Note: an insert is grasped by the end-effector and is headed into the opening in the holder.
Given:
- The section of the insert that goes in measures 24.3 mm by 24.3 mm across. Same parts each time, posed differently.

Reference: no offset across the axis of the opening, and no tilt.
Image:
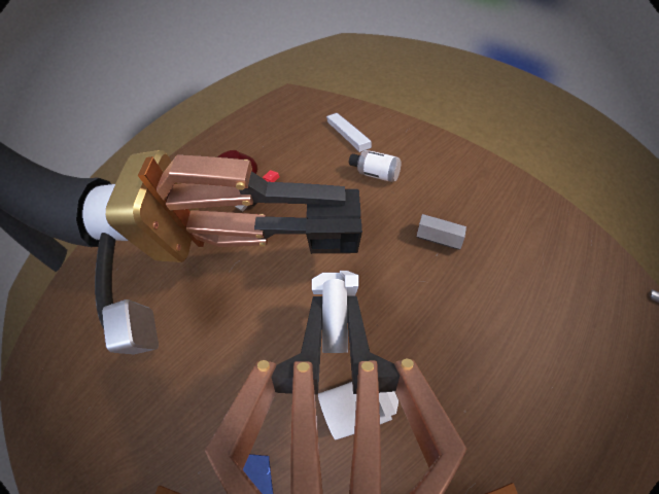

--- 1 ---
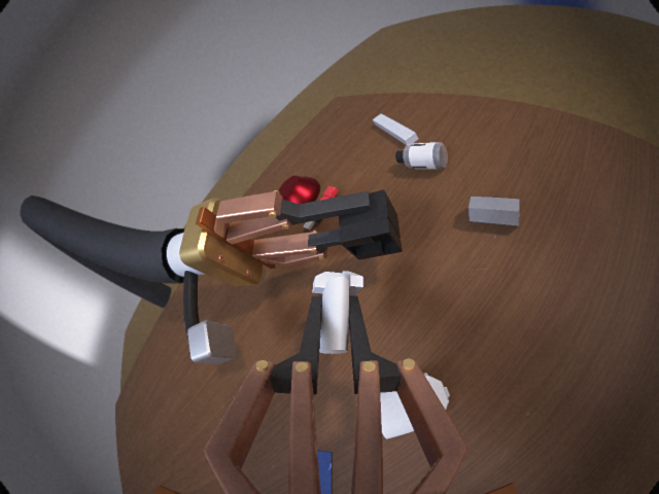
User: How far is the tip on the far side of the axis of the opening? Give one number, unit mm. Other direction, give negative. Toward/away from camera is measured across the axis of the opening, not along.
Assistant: -4.5

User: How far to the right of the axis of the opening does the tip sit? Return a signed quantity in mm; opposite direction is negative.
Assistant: -22.3

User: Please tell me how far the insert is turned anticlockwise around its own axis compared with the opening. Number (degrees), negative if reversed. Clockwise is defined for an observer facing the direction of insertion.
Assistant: -38

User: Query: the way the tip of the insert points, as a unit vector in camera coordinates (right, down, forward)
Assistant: [0.04, -0.88, 0.47]

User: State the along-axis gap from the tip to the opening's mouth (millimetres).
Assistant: 18.0

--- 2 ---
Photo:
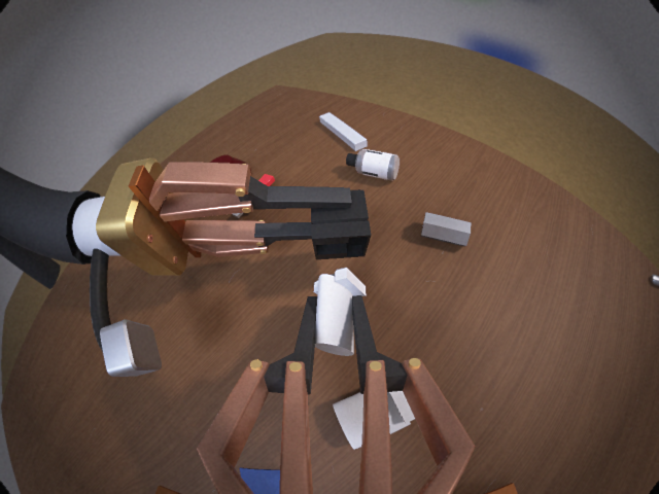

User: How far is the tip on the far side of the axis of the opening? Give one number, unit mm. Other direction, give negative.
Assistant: 8.7

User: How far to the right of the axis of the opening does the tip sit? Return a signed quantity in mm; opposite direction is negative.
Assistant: -3.2

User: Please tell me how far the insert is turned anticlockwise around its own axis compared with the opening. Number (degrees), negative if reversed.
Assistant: 29

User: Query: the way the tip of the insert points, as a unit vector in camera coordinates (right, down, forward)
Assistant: [0.04, -0.81, 0.58]

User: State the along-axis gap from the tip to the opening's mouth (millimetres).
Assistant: 13.1

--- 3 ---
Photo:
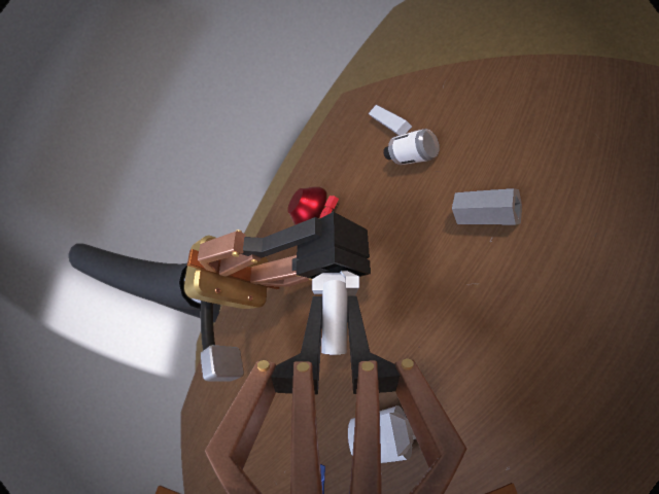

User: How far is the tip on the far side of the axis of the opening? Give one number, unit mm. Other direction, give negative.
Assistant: -2.7

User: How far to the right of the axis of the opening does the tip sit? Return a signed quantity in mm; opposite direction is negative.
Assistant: 0.9

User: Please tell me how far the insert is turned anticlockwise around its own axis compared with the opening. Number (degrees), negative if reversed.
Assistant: -43

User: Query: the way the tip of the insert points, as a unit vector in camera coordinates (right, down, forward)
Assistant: [0.01, -0.93, 0.36]

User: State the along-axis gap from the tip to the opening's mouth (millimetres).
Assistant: 0.4
